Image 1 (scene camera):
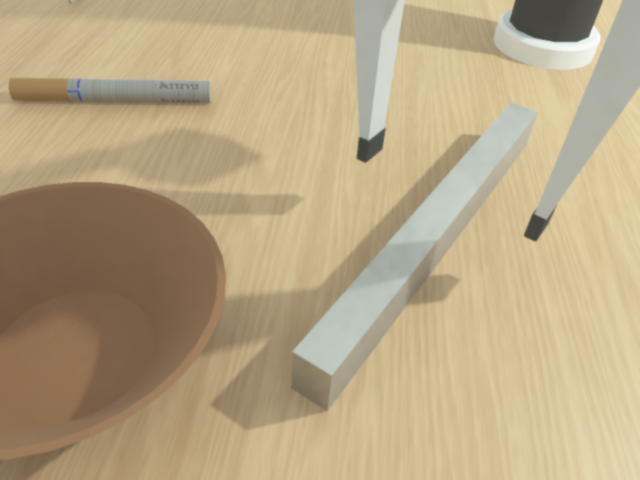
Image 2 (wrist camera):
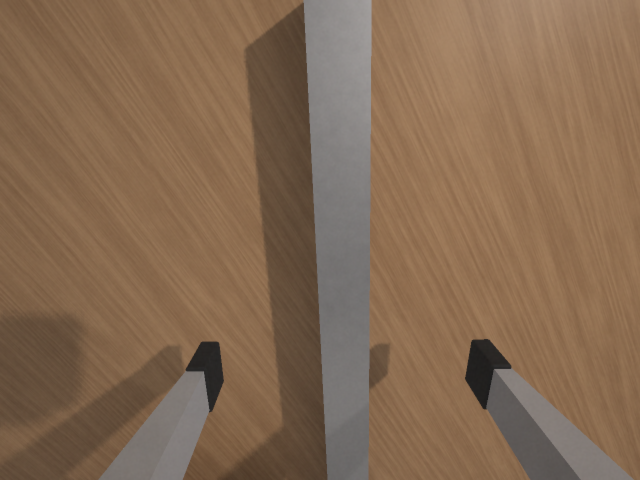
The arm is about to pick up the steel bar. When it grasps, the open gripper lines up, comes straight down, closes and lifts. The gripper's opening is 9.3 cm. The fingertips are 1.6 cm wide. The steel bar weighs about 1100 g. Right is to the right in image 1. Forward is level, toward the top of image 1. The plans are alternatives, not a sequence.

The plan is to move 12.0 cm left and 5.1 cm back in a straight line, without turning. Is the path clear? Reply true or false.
false

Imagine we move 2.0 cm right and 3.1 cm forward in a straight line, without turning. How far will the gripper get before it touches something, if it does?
All the way

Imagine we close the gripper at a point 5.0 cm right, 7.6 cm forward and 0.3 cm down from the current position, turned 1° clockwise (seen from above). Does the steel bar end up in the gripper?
No
